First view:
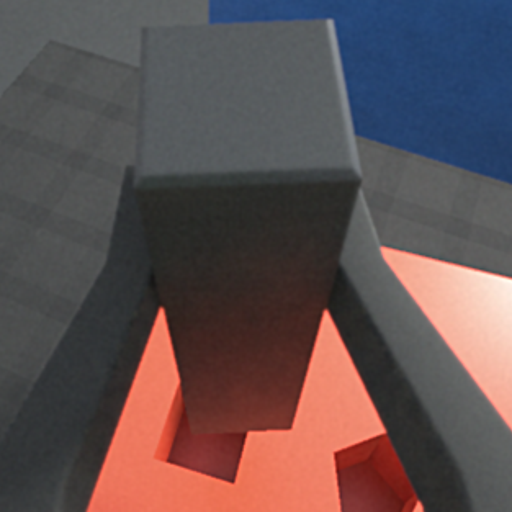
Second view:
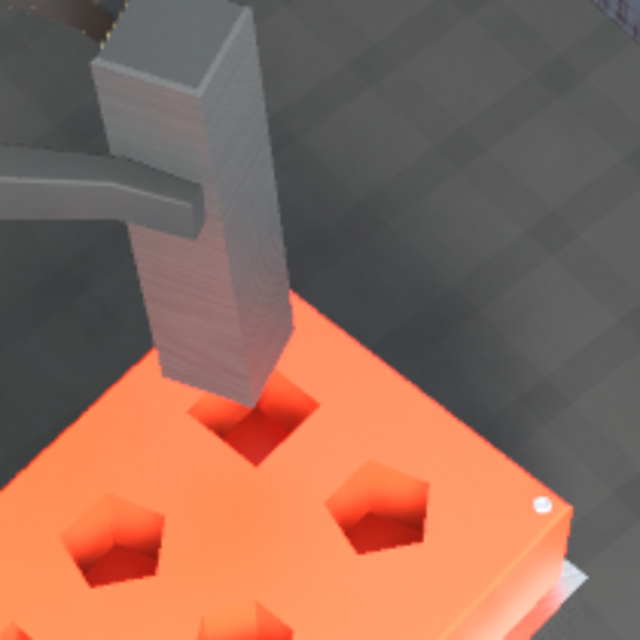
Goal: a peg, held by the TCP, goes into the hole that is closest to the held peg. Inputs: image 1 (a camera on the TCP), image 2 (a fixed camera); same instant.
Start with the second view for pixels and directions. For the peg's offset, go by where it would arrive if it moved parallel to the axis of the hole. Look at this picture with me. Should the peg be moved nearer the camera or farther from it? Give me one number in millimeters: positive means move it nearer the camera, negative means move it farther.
-7.4 mm
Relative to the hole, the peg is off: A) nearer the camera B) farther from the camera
A
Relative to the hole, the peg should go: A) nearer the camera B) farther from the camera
B
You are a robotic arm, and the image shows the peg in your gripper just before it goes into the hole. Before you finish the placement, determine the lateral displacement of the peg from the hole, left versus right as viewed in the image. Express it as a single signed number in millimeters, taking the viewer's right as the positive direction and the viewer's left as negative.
-4.8 mm
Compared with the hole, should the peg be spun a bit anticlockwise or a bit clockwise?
clockwise
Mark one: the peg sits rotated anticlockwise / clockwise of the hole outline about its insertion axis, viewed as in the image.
anticlockwise
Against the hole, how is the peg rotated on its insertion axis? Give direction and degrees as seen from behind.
Anticlockwise 18°
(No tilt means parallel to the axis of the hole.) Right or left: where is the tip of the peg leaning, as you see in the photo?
right
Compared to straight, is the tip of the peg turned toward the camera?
Yes
